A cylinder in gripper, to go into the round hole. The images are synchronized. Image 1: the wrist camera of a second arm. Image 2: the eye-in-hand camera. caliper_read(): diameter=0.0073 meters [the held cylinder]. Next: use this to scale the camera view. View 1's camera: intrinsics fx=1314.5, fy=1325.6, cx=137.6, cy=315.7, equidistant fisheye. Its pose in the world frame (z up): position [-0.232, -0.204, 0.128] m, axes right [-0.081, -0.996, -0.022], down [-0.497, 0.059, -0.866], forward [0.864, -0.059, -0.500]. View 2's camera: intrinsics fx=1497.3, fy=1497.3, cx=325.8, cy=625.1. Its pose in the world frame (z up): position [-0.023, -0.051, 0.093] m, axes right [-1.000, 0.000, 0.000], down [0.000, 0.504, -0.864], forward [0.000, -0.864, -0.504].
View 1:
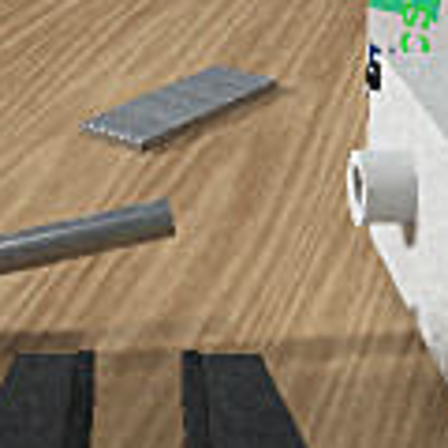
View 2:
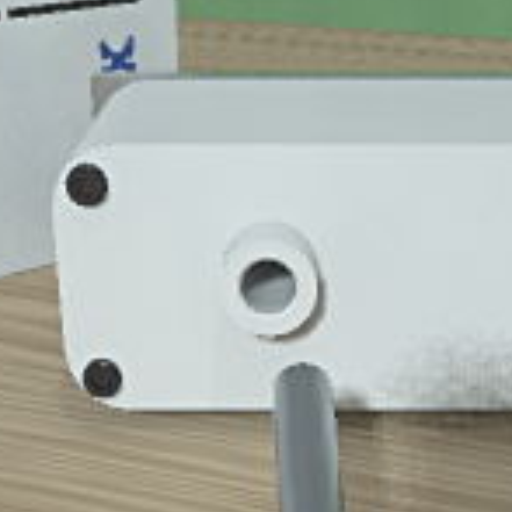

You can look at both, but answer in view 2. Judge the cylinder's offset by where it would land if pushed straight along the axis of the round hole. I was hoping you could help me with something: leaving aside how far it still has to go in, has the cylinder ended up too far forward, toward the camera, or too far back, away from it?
back
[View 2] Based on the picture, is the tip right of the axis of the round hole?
Yes
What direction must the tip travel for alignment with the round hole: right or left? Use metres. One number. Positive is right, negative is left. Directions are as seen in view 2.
-0.0055
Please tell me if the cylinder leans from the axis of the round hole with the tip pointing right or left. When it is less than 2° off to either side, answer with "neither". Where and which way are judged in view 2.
Left
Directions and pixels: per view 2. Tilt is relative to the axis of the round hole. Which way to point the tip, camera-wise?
Away from the camera.
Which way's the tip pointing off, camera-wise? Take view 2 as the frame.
Toward the camera.
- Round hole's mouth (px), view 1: [356, 187]
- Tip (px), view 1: [171, 217]
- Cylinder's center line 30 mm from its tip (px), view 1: [8, 253]
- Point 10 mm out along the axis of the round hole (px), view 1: [303, 190]
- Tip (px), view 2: [302, 389]
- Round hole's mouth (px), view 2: [268, 288]
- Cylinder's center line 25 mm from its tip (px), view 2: [310, 504]
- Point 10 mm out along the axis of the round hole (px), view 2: [265, 311]
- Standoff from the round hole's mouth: 0.0354 m
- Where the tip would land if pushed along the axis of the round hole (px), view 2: [305, 298]
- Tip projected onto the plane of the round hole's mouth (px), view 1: [362, 207]
